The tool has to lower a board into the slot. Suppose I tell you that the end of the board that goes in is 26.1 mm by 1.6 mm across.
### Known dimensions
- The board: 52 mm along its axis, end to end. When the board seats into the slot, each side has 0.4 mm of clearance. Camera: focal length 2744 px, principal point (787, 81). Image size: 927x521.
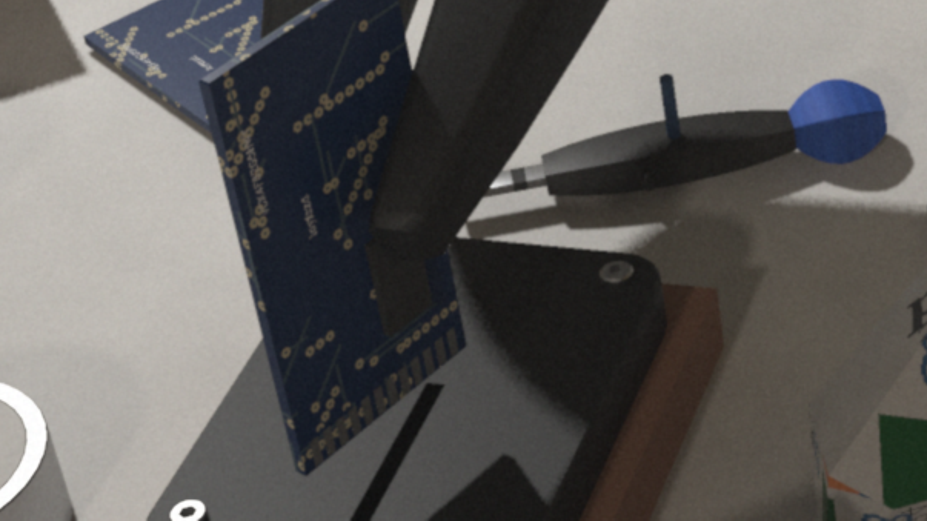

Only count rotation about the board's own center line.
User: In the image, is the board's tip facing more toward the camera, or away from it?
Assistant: Away
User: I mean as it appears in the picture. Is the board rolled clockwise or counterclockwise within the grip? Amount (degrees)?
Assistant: Clockwise, 22.3°
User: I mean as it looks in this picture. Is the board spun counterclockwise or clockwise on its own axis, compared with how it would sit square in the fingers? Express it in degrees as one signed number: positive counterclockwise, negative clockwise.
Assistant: -22.3
